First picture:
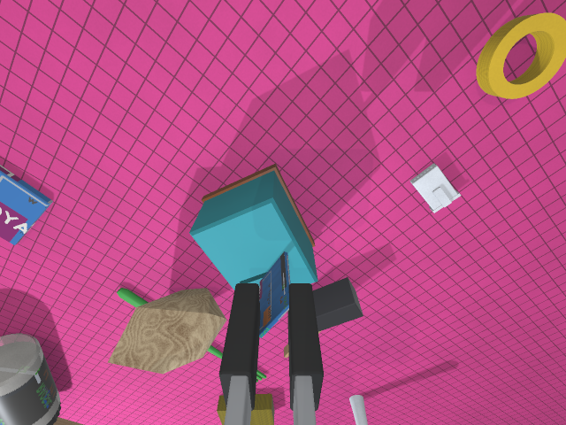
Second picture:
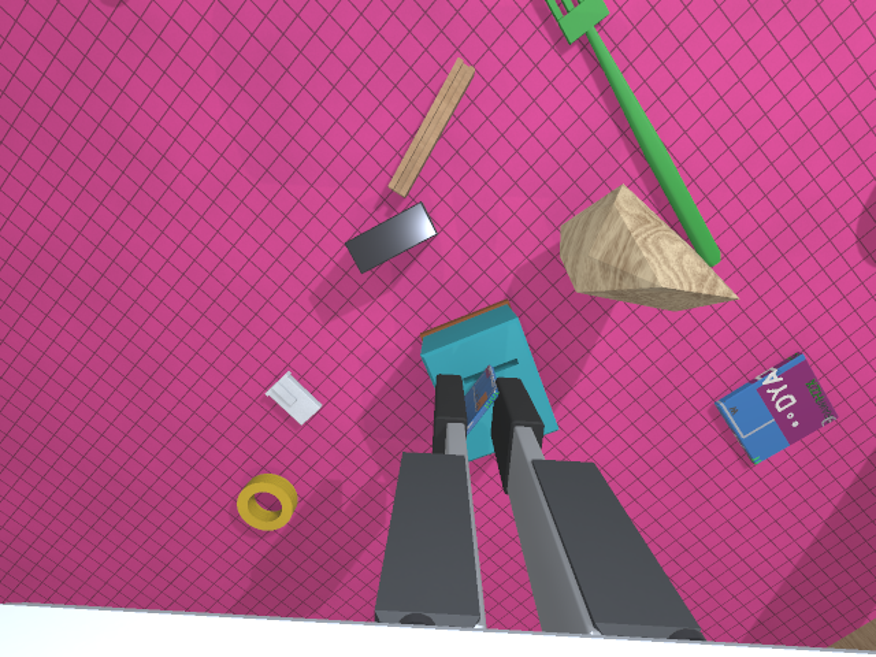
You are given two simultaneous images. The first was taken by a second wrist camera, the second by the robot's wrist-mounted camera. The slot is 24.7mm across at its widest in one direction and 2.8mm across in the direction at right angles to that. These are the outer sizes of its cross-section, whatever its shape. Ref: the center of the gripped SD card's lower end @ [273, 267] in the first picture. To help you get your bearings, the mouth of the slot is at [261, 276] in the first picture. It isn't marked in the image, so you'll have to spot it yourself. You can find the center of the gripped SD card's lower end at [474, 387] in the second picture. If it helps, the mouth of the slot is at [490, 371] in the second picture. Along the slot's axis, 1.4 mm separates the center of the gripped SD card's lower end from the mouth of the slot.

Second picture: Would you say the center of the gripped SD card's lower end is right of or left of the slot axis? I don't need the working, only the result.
left

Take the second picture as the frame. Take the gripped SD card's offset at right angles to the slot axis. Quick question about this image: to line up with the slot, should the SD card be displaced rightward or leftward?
It should be displaced rightward.

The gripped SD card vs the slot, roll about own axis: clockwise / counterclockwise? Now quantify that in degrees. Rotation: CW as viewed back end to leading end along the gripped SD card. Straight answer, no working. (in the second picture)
counterclockwise, 33 degrees

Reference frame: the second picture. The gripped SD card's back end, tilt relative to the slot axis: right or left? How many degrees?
left, 1 degree

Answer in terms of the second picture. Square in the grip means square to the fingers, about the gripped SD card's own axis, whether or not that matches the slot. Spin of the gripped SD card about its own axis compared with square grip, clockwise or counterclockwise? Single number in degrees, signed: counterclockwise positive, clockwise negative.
-32

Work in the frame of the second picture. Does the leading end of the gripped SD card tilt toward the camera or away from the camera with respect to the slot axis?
away

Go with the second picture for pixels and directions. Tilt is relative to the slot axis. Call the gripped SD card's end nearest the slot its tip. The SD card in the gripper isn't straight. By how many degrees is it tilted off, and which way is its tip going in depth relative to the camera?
2°, tip away from the camera

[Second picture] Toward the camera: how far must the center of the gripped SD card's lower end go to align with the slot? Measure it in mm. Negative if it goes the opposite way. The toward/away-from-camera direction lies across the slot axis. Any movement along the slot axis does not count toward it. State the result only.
4.8

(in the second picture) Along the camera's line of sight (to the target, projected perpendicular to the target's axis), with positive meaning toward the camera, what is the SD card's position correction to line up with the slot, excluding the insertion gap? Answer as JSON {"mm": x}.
{"mm": 4.8}

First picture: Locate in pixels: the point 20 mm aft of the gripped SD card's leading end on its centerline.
[273, 299]

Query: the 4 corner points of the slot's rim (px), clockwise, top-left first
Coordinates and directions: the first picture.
[239, 281], [281, 266], [283, 270], [241, 285]

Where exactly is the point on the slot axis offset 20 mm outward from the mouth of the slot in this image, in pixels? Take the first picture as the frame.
[258, 306]

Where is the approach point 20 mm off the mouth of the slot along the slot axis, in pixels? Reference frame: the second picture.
[496, 388]

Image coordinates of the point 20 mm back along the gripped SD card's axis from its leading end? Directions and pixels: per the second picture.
[476, 404]

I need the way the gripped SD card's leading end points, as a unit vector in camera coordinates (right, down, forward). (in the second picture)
[0.05, -0.24, 0.97]

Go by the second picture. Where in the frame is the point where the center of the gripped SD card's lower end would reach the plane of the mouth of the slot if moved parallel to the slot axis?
[474, 386]

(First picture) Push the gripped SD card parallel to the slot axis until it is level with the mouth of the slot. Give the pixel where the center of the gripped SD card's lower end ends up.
[273, 265]

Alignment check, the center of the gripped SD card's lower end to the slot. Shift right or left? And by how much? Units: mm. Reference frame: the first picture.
left, 6.0 mm

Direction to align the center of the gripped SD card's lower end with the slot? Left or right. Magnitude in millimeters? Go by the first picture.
left, 6.0 mm
